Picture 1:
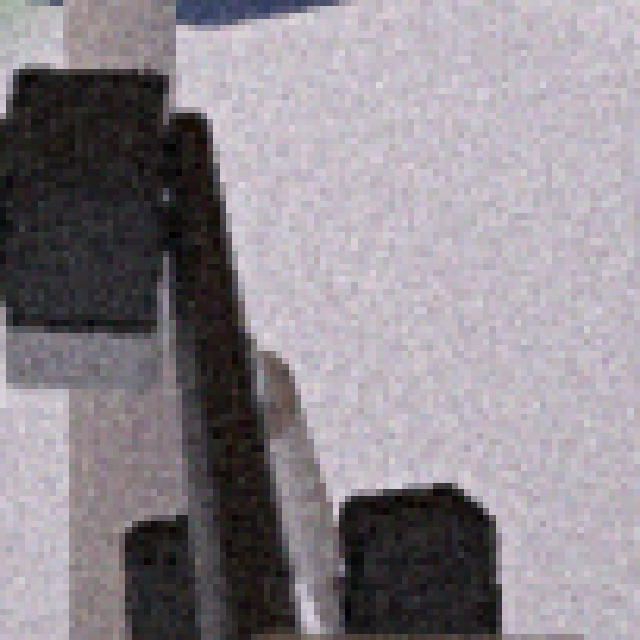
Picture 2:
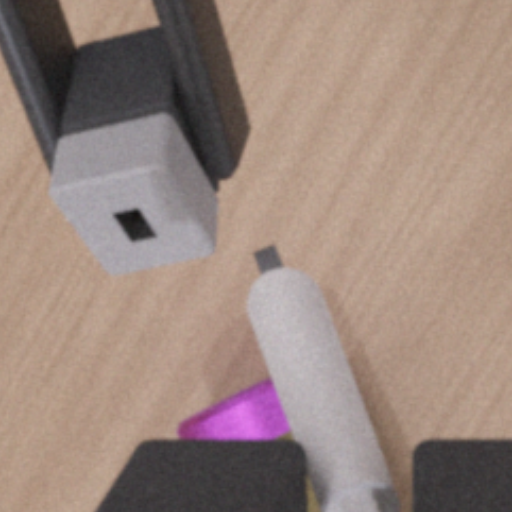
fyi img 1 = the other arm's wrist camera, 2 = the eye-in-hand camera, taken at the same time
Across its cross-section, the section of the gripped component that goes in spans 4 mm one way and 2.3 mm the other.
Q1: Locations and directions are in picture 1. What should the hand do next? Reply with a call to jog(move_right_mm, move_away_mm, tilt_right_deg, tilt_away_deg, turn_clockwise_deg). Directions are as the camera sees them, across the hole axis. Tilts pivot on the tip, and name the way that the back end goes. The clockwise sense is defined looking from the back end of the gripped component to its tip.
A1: jog(-13.4, -2.8, -16, 1, -3)
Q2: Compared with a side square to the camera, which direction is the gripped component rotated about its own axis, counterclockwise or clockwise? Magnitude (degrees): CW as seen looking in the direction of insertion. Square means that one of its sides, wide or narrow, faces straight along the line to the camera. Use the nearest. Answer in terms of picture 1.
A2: Unclear from this view: somewhere between 12° clockwise and 28° counterclockwise. I'd look again from closer, or from another side.
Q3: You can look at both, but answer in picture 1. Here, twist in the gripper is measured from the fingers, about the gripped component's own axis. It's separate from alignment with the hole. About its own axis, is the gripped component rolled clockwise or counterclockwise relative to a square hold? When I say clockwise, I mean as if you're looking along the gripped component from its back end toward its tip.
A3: Counterclockwise
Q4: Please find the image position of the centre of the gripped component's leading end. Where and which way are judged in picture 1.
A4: [241, 350]
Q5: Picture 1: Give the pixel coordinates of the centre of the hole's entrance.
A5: [86, 324]
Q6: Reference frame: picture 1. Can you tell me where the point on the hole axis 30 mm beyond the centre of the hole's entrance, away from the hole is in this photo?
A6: [89, 526]
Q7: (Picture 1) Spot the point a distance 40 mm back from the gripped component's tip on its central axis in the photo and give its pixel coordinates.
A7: [330, 598]
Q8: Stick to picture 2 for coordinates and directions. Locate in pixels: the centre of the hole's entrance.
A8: [135, 225]
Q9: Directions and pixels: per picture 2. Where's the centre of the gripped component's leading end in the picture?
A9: [269, 260]
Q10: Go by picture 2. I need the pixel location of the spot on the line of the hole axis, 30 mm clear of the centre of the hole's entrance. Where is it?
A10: [101, 491]
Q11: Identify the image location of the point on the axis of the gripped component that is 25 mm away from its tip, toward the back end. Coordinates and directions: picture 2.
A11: [344, 462]
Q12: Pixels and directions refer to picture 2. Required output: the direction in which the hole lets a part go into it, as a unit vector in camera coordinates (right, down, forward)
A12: [-0.06, -0.78, 0.62]
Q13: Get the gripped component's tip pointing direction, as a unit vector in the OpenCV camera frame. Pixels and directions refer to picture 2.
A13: [-0.33, -0.69, 0.65]
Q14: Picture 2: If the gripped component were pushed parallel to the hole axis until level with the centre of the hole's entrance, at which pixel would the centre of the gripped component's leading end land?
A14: [270, 216]
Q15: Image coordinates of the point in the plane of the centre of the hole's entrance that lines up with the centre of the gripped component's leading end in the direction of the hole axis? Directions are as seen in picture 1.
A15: [245, 306]
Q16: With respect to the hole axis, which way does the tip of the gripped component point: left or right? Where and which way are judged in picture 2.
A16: Left
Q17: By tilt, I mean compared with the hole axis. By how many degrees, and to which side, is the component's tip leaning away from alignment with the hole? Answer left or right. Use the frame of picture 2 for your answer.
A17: 14 degrees, left
